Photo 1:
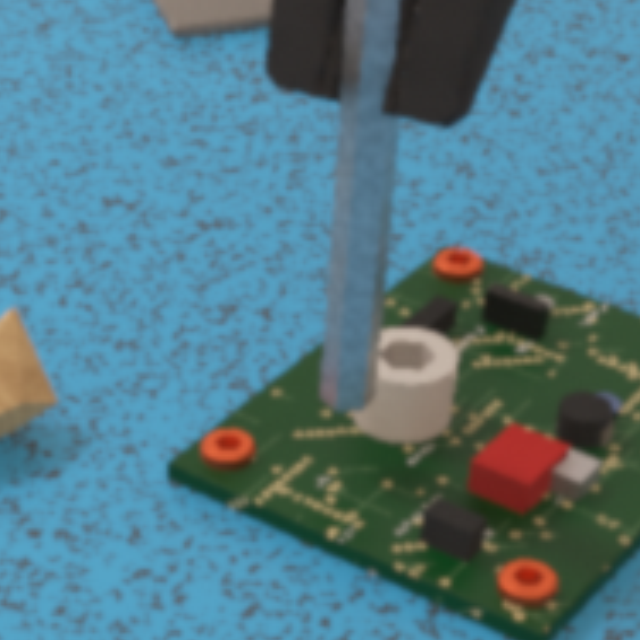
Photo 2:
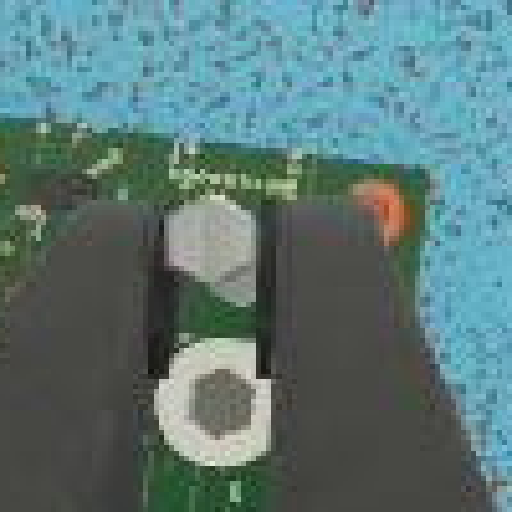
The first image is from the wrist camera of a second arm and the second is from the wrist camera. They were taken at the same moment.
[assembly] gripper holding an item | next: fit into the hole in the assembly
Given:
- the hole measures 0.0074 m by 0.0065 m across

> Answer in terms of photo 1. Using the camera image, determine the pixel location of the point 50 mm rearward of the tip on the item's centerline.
(378, 12)

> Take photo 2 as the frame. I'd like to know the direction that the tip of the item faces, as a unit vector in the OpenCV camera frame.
[0.07, 0.07, 1.00]

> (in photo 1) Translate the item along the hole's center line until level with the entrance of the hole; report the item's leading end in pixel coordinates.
(347, 400)

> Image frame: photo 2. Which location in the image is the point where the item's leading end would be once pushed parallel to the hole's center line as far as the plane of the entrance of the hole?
(242, 274)

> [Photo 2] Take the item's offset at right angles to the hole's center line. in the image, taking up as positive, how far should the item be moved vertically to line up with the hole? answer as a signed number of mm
-13 mm

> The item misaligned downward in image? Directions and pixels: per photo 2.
No

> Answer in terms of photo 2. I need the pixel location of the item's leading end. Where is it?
(242, 274)

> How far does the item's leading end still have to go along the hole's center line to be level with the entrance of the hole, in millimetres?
0 mm

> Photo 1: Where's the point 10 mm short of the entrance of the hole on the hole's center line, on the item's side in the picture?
(414, 287)

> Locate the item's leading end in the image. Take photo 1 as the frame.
(347, 399)

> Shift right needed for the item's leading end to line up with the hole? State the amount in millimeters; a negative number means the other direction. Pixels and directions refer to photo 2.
-2

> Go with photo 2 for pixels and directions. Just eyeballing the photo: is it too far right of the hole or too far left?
It's too far right.

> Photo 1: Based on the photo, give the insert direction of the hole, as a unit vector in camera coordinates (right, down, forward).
[0.04, 0.73, 0.69]

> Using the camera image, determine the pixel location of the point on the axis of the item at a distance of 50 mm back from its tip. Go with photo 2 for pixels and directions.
(217, 249)

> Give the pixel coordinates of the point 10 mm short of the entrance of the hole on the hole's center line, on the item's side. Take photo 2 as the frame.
(215, 405)

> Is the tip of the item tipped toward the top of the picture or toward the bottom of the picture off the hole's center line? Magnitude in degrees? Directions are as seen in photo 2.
0 degrees

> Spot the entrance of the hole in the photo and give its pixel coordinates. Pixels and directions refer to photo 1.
(407, 355)

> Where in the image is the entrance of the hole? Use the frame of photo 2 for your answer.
(220, 402)
